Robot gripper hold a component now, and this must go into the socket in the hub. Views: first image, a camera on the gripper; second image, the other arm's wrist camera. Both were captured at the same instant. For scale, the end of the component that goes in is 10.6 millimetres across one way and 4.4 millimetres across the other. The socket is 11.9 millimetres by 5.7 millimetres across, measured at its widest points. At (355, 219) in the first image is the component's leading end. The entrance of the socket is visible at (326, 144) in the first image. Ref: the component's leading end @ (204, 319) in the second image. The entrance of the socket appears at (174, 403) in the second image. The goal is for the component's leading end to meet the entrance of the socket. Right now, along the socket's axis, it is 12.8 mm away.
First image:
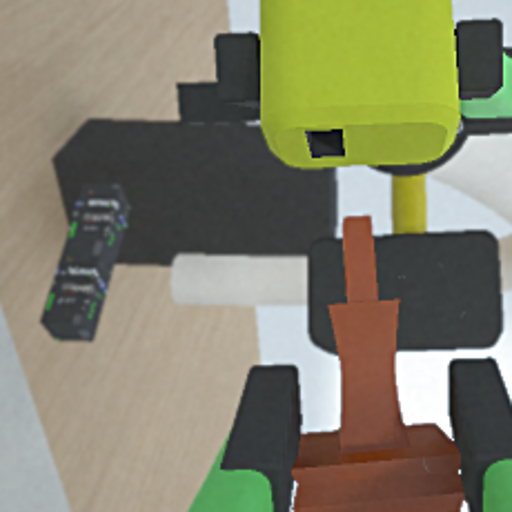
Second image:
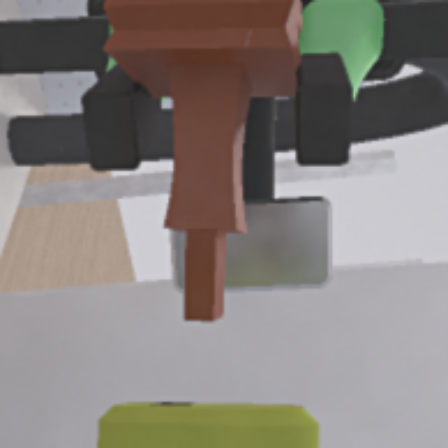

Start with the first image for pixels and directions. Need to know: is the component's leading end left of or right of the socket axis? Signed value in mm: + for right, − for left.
+4.3
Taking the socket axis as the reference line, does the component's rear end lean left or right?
right
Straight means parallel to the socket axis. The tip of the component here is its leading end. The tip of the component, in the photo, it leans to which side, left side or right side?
left
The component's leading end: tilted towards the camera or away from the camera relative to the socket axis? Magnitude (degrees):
towards, 8°
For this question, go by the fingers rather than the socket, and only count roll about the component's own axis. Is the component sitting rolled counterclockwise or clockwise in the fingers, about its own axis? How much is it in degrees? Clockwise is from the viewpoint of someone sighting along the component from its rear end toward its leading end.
clockwise, 3°
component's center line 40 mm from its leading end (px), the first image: (375, 479)
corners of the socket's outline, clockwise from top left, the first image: (304, 130), (342, 129), (345, 156), (311, 157)
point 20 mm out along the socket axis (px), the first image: (330, 266)
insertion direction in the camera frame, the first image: [-0.04, -0.98, 0.20]
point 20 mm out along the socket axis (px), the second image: (176, 270)
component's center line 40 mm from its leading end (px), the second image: (213, 33)
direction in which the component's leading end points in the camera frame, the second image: [-0.03, 0.98, 0.17]
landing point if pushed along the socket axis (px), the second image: (202, 404)
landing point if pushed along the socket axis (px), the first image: (352, 142)
